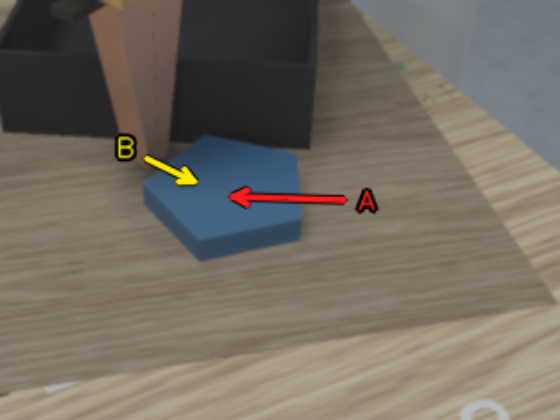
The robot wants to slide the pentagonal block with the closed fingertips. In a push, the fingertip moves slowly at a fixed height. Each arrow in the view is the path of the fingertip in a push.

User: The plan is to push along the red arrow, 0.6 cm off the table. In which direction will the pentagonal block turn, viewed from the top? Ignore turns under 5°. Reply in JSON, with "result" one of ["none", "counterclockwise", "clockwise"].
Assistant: {"result": "none"}
